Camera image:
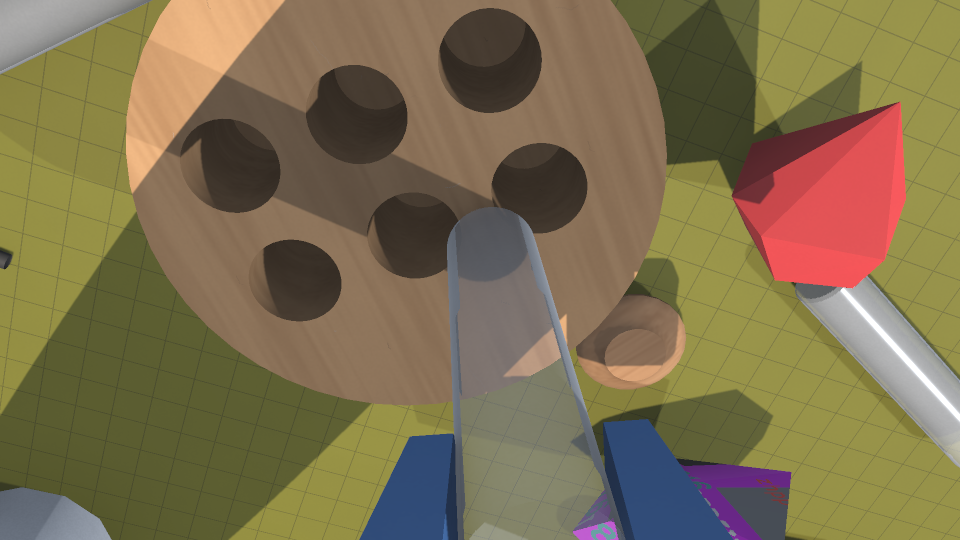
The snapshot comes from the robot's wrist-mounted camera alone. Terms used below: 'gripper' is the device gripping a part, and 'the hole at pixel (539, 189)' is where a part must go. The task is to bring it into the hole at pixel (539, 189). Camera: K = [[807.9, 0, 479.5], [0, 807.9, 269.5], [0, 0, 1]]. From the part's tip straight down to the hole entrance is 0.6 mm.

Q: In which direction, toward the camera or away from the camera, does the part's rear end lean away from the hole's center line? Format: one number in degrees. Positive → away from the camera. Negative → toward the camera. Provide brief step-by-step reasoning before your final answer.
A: If it were straight, the part would be seen about 25° from end-on
It's seen about 23° from end-on
Its rear end leans 25 - 23 = 2° toward the camera, so its leading end points away from the camera
So: -2
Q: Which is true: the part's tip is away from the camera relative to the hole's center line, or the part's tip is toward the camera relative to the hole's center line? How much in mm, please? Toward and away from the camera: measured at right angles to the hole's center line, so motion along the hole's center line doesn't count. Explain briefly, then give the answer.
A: Leading end at (491, 247), hole at (539, 189)
Gap along the axis ≈ 0.6 mm
Pushed straight in, it lands at (490, 246)
Its miss has a component of 48.0 px away from the camera
Scale that way ≈ 3.65 px/mm
Offset = 48.0 / 3.65 = 13.2 mm
So: away, 13.2 mm
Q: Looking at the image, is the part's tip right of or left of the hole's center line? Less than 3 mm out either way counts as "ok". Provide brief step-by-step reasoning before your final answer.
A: Leading end at (491, 247), hole at (539, 189)
Gap along the axis ≈ 0.6 mm
Pushed straight in, it lands at (490, 246)
Its miss has a component of 57.0 px left
Scale that way ≈ 3.97 px/mm
Offset = 57.0 / 3.97 = 14.4 mm
So: left
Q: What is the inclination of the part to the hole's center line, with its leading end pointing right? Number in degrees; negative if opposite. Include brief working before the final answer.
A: Leading end at (491, 247)
50 mm back along its center line: (507, 344)
If it were straight, that would be at (500, 352)
The difference has a component of 8.2 px right
At about 5.0 px/mm, that's 8.2 / 5.0 = 1.6 mm
Its rear end leans asin(1.6 / 50) = 2° that way, so its leading end points left
So: -2
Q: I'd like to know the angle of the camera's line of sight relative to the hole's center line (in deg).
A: 22 degrees
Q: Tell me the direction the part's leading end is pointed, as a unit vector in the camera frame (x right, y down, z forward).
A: [-0.05, -0.41, 0.91]
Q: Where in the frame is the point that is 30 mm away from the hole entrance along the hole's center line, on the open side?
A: (552, 239)
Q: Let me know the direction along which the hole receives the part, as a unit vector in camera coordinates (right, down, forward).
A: [-0.03, -0.45, 0.89]
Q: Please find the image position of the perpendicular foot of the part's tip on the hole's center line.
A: (539, 190)
